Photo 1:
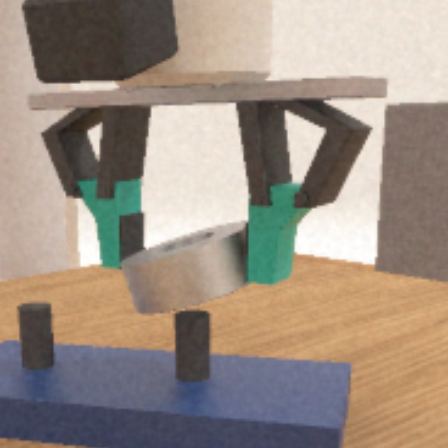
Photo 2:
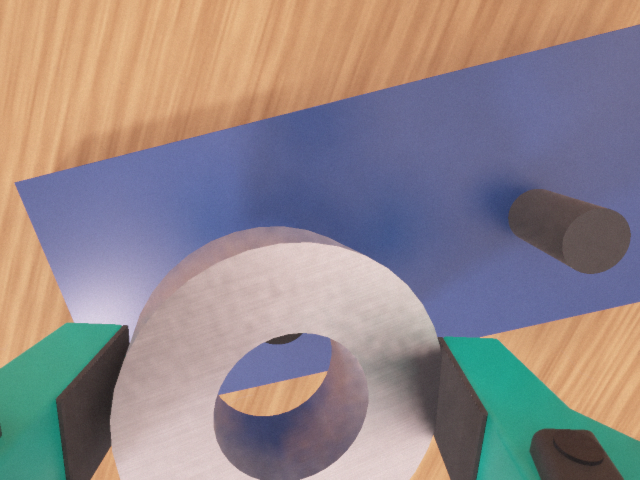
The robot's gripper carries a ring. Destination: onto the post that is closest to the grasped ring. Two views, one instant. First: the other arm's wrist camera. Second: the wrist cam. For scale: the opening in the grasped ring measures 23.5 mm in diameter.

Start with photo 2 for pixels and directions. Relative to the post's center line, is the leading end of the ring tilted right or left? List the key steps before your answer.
Leading end at [272, 357]
10 mm back along its center line: [282, 382]
If it were straight, that would be at [266, 389]
The difference has a component of 14.6 px right
At about 6.03 px/mm, that's 14.6 / 6.03 = 2.4 mm
Its tail end leans asin(2.4 / 10) = 14° that way, so its leading end points left
So: Left
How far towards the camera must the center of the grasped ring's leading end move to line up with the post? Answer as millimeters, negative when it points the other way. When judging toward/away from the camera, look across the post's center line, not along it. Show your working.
Photo 2: leading end at [272, 357], post at [276, 315]
Photo 1: leading end at [199, 290], post at [192, 314]
Let g be the gap along the axis, d the offset away from photo 2's camera, and s the offset to the right in photo 2
s ≈ 0.5 mm
In photo 2 it looks 7.9 mm out along the axis: 0.43 g + 0.9 d - 0.01 s = 7.9
In photo 1 it looks 8.7 mm out along the axis: 0.97 g + 0.19 d + 0.15 s = 8.7
Solving: g = 7.9 mm, d = 5.0 mm
So: 5.0
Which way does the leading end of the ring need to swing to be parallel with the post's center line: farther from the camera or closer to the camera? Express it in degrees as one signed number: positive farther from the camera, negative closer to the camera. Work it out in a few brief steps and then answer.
Leading end at [272, 357]
10 mm back along its center line: [282, 382]
If it were straight, that would be at [266, 389]
The difference has a component of 8.0 px closer to the camera
At about 5.28 px/mm, that's 8.0 / 5.28 = 1.5 mm
Its tail end leans asin(1.5 / 10) = 9° that way, so its leading end points farther from the camera
So: -9
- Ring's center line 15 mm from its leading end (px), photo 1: [187, 251]
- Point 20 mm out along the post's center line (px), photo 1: [192, 260]
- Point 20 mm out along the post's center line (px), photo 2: [267, 369]
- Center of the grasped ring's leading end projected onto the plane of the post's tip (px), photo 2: [275, 337]
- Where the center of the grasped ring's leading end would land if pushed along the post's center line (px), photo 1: [199, 311]
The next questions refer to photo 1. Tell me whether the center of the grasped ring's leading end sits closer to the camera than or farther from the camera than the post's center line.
Farther
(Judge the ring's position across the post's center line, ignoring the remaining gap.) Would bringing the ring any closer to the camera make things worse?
No
